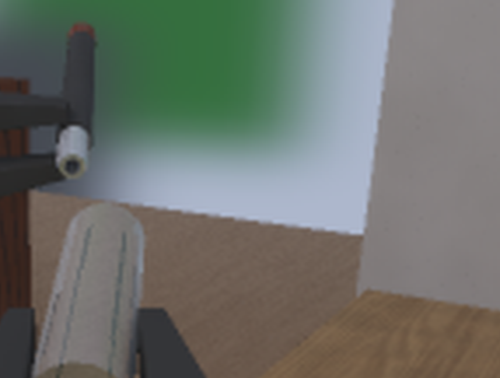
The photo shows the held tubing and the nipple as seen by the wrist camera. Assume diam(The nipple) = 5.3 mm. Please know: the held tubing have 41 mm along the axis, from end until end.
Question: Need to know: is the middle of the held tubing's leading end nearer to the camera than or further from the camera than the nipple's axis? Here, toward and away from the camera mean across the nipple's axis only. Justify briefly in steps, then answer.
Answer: Leading end at [105, 239], nipple at [72, 166]
Gap along the axis ≈ 23.7 mm
Pushed straight on, it lands at [104, 179]
Its miss has a component of 11.6 px further from the camera
Scale that way ≈ 6.03 px/mm
Offset = 11.6 / 6.03 = 1.9 mm
So: further
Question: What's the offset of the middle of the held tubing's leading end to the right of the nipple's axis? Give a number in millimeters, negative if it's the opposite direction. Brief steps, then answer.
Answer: Leading end at [105, 239], nipple at [72, 166]
Gap along the axis ≈ 23.7 mm
Pushed straight on, it lands at [104, 179]
Its miss has a component of 32.6 px to the right
Scale that way ≈ 6.26 px/mm
Offset = 32.6 / 6.26 = 5.2 mm
So: 5.2
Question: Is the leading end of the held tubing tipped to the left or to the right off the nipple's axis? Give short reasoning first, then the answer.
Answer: Leading end at [105, 239]
30 mm back along its center line: [88, 350]
If it were straight, that would be at [107, 349]
The difference has a component of 19.1 px to the left
At about 9.02 px/mm, that's 19.1 / 9.02 = 2.1 mm
Its back end leans asin(2.1 / 30) = 4° that way, so its leading end points to the right
So: right
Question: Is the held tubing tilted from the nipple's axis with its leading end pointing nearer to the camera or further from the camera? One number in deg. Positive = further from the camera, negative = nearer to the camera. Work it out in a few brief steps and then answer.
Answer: If it were straight, the held tubing would be seen about 24° from end-on
It's seen about 24° from end-on
Its back end leans 24 - 24 = 0°
So: 0
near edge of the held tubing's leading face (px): [107, 202]
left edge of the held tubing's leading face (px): [66, 236]
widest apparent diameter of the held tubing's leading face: 78 px
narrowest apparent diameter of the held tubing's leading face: 72 px
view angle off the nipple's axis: 19°
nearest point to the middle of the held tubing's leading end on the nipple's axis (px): [68, 225]
